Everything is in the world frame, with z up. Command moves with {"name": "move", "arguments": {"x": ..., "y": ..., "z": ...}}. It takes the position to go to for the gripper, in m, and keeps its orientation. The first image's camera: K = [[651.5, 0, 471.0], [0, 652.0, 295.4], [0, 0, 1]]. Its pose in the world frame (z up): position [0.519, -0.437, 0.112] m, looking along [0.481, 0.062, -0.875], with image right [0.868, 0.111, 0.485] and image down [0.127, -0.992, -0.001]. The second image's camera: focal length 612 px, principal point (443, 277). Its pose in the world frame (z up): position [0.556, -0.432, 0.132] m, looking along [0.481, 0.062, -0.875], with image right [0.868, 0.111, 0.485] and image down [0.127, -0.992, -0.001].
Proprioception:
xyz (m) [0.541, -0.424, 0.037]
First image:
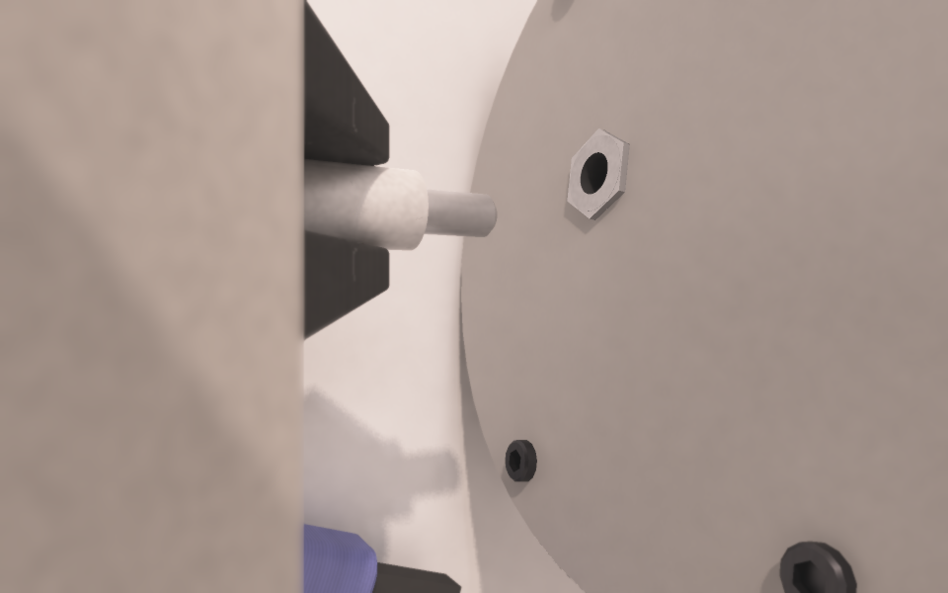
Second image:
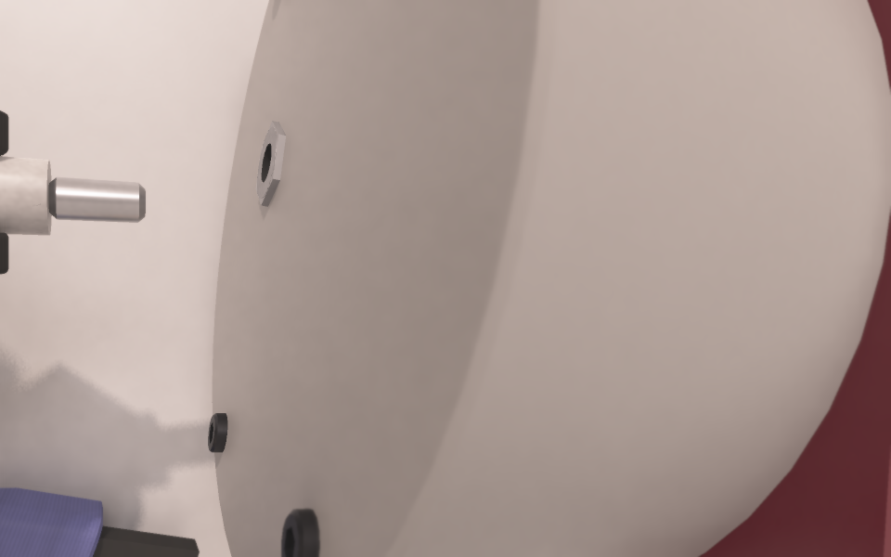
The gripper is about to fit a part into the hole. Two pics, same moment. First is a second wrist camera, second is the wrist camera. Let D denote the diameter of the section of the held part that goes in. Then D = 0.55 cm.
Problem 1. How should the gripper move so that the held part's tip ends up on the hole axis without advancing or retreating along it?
{"name": "move", "arguments": {"x": 0.541, "y": -0.415, "z": 0.038}}
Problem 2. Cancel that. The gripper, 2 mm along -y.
{"name": "move", "arguments": {"x": 0.541, "y": -0.426, "z": 0.037}}
